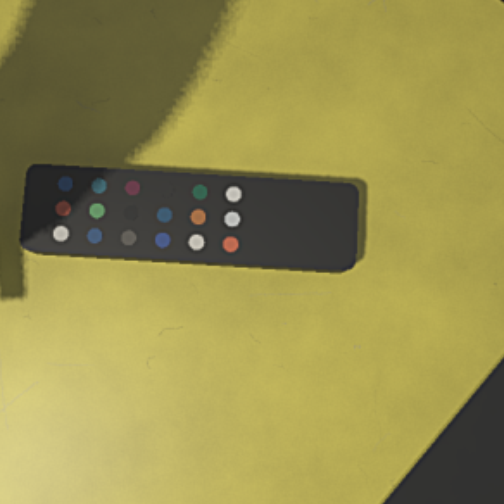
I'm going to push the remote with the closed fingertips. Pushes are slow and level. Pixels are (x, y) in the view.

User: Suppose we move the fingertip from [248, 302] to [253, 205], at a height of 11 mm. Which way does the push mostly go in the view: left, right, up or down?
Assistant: up

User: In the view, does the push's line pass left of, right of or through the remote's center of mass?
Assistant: Right of it

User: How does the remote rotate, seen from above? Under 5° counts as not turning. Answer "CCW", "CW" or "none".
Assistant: CCW
